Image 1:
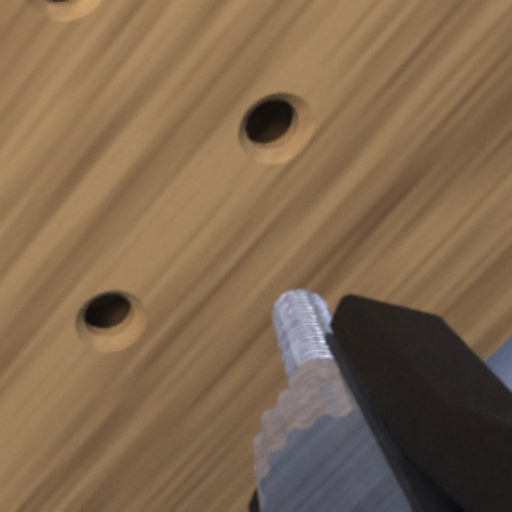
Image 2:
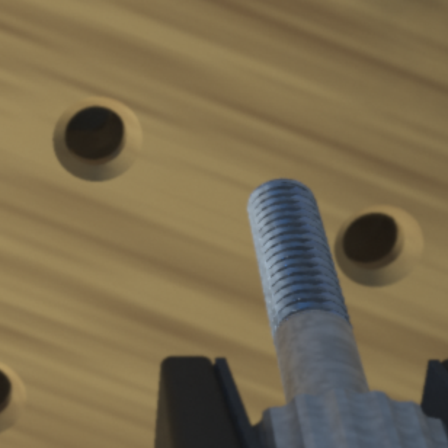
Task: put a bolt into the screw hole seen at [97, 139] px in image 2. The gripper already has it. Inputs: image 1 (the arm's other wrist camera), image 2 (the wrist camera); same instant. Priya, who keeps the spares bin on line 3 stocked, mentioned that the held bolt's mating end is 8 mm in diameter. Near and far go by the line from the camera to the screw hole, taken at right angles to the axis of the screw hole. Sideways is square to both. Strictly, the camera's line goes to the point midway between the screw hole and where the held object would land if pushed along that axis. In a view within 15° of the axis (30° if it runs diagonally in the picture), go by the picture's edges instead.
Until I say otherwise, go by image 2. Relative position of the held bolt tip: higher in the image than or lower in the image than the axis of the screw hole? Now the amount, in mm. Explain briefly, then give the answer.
Tip at [281, 202], screw hole at [97, 139]
Gap along the axis ≈ 24.9 mm
Pushed straight in, it lands at [227, 137]
Its miss has a component of 3.0 px toward the top of the picture
Scale that way ≈ 6.74 px/mm
Offset = 3.0 / 6.74 = 0.4 mm
Answer: Higher, 0.4 mm
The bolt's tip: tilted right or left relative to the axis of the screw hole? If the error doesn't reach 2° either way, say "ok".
Right
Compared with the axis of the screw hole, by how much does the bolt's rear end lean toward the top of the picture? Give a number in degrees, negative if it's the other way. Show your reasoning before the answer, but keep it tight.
Tip at [281, 202]
30 mm back along its center line: [330, 407]
If it were straight, that would be at [380, 324]
The difference has a component of 94.3 px toward the bottom of the picture
At about 9.87 px/mm, that's 94.3 / 9.87 = 9.6 mm
Its rear end leans asin(9.6 / 30) = 19° that way, so its tip points toward the top of the picture
Answer: -19
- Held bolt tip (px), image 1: [300, 313]
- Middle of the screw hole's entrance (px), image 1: [276, 129]
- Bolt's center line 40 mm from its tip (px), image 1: [353, 478]
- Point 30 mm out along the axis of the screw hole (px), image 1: [363, 220]
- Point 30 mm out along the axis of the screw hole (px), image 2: [132, 220]
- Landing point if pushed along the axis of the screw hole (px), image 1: [240, 226]
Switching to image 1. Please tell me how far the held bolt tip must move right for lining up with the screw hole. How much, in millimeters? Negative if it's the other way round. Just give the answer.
+14.7
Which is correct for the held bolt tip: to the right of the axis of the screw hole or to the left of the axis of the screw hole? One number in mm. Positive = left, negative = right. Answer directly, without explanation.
+14.7
